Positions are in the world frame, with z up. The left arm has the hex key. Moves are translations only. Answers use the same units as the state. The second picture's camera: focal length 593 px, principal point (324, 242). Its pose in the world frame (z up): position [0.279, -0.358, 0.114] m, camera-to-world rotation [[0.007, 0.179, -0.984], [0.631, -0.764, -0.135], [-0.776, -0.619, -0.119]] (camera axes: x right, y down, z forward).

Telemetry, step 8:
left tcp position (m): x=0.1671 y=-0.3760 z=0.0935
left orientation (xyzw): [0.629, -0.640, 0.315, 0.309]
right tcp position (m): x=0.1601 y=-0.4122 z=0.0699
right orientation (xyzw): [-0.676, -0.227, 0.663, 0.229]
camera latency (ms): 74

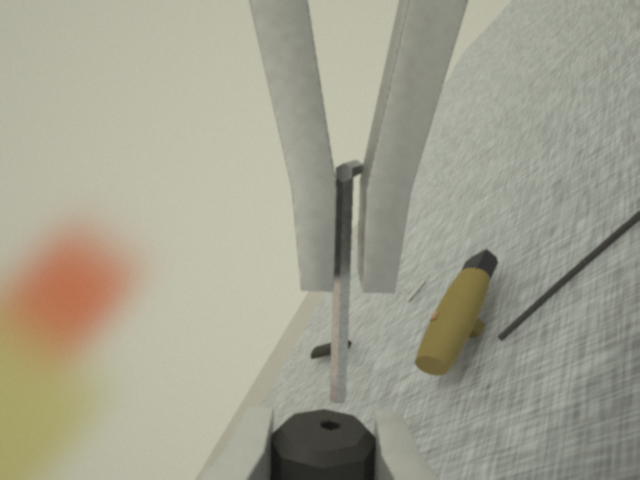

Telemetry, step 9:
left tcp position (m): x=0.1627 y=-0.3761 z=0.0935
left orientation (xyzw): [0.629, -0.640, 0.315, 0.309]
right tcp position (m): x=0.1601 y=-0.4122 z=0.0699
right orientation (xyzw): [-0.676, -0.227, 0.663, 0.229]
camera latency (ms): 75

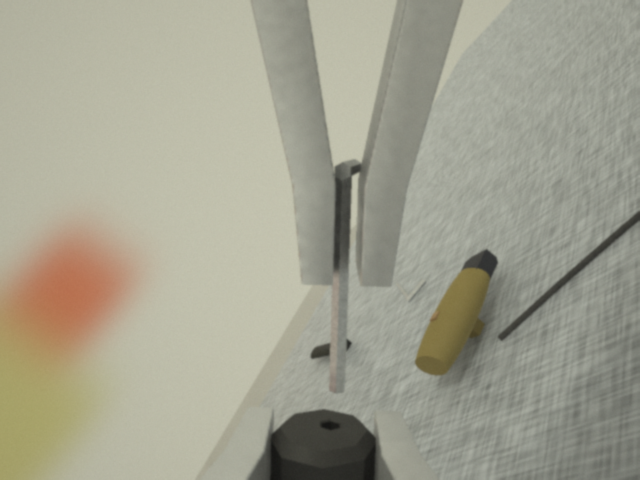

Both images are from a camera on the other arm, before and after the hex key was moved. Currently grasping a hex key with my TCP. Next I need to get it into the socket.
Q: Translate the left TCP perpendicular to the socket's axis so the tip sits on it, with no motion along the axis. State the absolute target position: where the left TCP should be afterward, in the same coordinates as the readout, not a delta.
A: x=0.1624 y=-0.3768 z=0.0944
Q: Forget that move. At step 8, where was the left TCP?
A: x=0.1671 y=-0.3760 z=0.0935
